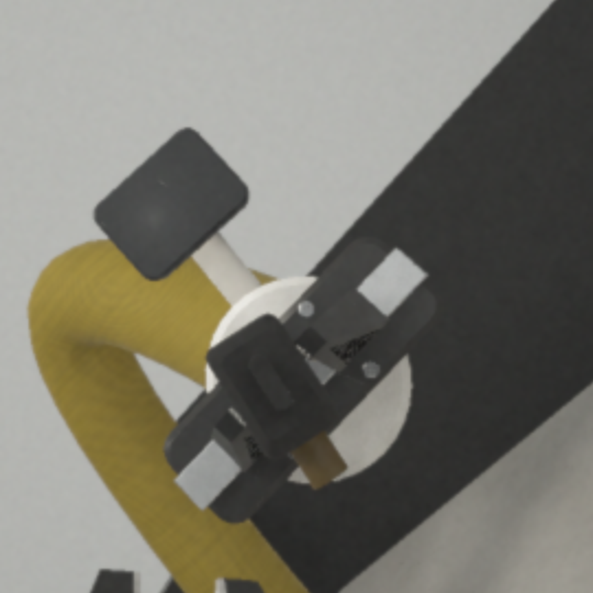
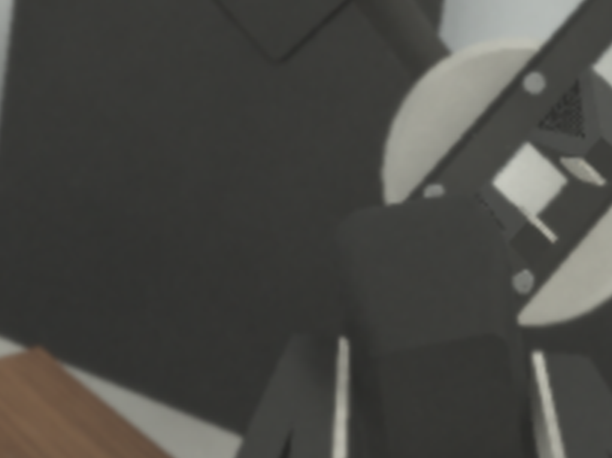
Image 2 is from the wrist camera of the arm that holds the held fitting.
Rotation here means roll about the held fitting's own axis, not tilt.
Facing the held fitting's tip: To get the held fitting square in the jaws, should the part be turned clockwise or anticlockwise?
Anticlockwise
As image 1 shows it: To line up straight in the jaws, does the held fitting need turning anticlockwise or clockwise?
Anticlockwise
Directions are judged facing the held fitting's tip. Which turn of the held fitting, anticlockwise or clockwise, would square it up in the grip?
Anticlockwise
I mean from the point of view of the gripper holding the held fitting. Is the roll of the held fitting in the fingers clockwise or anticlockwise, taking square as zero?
Anticlockwise
